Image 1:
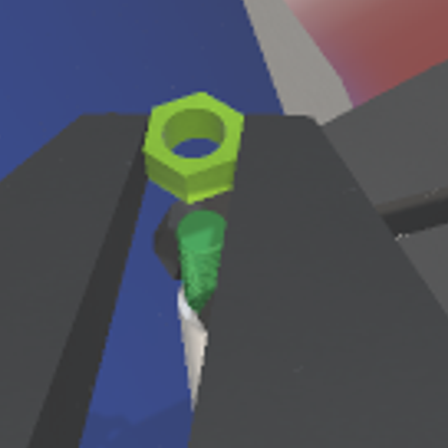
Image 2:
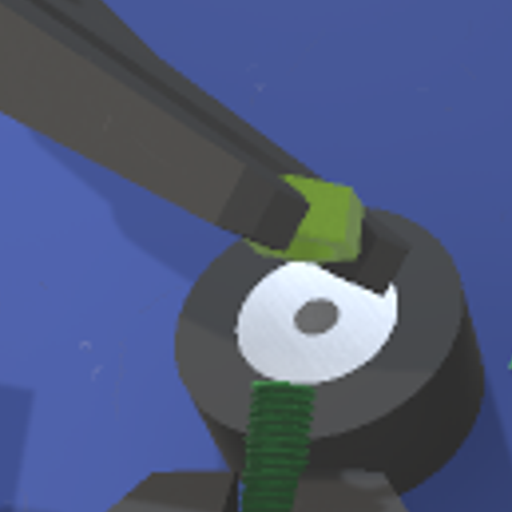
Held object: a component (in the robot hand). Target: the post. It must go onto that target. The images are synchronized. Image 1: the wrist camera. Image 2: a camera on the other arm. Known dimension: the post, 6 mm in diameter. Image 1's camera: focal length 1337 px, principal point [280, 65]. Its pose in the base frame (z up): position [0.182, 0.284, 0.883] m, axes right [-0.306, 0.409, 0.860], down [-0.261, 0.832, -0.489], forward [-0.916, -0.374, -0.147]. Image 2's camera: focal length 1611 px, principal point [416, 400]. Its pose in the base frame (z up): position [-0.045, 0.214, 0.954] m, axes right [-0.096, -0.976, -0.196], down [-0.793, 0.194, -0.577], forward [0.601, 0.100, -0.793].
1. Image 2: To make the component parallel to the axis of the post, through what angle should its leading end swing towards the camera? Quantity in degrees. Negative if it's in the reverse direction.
0.0
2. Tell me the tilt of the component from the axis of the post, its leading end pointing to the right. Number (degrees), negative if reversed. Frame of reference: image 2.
0.0
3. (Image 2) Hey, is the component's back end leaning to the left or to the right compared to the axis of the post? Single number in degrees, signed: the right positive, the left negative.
0.0
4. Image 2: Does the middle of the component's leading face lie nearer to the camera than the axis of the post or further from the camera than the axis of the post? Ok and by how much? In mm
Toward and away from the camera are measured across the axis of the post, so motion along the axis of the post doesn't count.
nearer, 0.2 mm
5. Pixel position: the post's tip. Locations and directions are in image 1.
[202, 230]
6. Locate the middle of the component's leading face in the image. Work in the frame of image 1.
[197, 162]
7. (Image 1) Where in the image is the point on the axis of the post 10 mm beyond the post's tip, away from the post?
[196, 177]
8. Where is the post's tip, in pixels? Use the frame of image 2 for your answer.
[284, 386]
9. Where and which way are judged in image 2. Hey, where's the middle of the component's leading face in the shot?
[299, 249]
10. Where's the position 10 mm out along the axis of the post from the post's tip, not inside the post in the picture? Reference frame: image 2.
[296, 277]
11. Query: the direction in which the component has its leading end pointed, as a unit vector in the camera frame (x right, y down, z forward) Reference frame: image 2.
[-0.10, 0.98, -0.17]
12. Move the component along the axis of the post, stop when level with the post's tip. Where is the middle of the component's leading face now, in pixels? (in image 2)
[283, 386]
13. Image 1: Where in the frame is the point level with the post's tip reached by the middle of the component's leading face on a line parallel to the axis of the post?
[204, 229]
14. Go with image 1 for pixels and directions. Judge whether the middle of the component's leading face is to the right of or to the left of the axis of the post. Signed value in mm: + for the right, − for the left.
+0.2
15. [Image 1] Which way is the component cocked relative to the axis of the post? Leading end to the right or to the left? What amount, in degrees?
0.0°
